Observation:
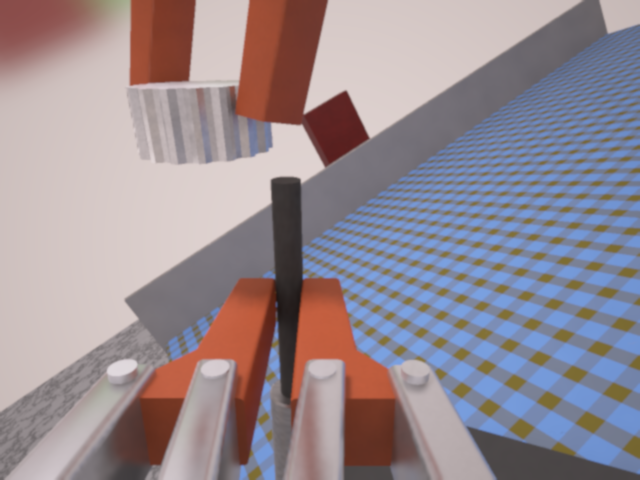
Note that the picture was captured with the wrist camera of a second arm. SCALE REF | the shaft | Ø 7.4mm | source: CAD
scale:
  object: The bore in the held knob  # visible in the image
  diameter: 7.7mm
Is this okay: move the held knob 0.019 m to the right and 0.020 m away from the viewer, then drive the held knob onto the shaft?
No. That move goes the wrong way. Move the held knob 0.019 m to the right and 0.020 m toward the viewer. Then guide it straight on.

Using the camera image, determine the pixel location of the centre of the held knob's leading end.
(208, 149)

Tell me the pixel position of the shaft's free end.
(285, 179)

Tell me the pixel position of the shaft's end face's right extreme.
(300, 179)

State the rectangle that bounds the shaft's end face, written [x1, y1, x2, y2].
[270, 176, 301, 183]

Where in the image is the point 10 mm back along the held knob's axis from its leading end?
(203, 111)

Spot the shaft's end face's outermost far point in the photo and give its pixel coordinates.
(284, 176)

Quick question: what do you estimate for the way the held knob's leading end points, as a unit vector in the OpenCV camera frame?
[0.02, 0.92, 0.40]

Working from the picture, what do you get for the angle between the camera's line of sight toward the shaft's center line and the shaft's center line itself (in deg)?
76

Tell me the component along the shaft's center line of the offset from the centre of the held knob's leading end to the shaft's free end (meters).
0.004

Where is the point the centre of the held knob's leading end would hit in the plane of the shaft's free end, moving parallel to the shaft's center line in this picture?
(209, 165)

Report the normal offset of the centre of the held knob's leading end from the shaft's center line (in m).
0.028
